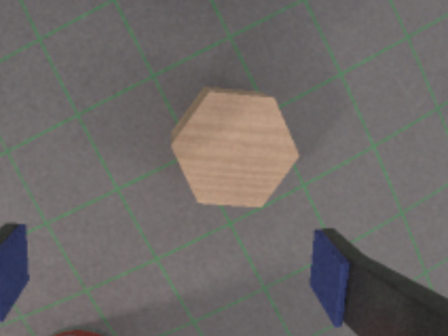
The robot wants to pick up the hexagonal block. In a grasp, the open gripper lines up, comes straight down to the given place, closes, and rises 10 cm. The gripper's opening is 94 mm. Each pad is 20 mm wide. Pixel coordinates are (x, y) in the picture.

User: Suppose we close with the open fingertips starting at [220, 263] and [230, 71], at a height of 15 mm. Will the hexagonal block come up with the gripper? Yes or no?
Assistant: Yes
